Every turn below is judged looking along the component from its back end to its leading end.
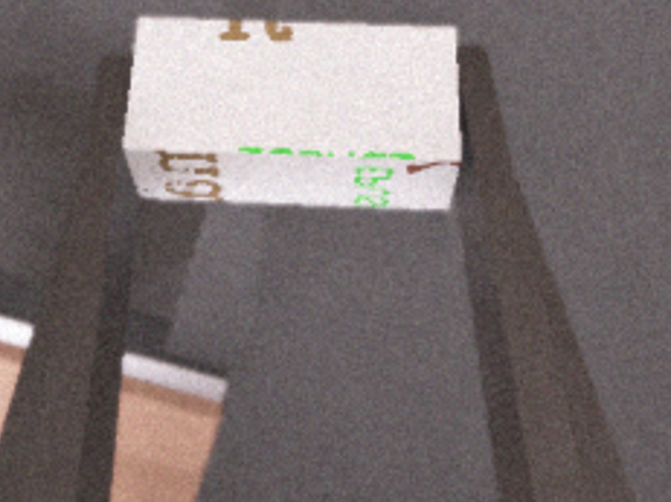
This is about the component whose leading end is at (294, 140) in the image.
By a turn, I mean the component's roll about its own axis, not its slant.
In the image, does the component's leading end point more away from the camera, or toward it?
Away
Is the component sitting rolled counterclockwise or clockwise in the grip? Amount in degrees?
Clockwise, 4°
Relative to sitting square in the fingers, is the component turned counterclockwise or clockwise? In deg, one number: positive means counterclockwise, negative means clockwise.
-4
